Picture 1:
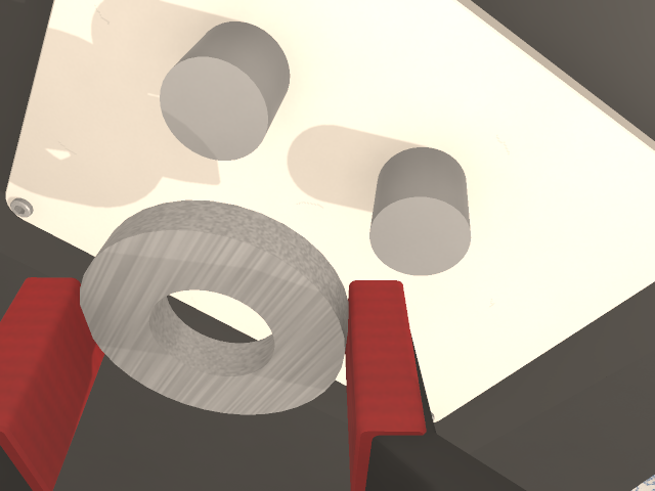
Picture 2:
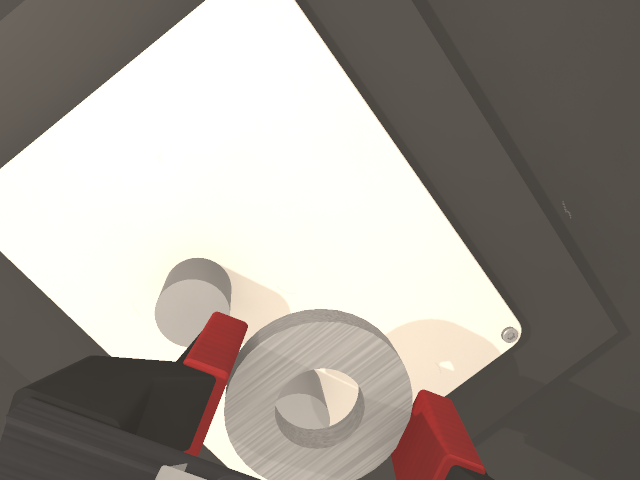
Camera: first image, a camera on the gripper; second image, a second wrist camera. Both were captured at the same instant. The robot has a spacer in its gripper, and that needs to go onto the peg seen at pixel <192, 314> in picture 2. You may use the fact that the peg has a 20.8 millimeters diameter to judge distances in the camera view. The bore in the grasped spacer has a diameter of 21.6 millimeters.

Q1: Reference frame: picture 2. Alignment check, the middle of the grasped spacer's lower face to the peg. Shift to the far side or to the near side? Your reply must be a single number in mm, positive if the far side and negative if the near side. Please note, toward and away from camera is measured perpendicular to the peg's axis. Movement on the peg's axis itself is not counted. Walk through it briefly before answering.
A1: Picture 2: leading end at x=316, y=391, peg at x=192, y=314
Picture 1: leading end at x=224, y=303, peg at x=419, y=238
Let g be the gap along the axis, d the offset away from picture 2's camera, and s the offset to the right in picture 2
s ≈ 32.1 mm
In picture 2 it looks 13.3 mm out along the axis: 0.4 g + 0.88 d - 0.23 s = 13.3
In picture 1 it looks 12.7 mm out along the axis: 0.62 g - 0.76 d + 0.22 s = 12.7
Solving: g = 24.3 mm, d = 12.4 mm
Final answer: -12.4
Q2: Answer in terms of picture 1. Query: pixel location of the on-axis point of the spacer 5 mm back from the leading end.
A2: x=216, y=323
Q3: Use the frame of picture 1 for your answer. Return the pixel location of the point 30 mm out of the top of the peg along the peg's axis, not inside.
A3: x=415, y=349
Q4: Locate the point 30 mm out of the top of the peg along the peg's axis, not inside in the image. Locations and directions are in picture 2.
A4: x=180, y=366
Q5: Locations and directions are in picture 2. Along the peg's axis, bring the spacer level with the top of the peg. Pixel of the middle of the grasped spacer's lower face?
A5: x=305, y=347
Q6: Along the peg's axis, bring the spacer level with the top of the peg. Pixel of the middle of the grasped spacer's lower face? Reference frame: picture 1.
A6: x=258, y=222
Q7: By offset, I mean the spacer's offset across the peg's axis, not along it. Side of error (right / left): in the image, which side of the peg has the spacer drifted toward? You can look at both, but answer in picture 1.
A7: Left
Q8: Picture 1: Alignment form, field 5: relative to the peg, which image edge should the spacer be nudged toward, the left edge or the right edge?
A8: Right edge
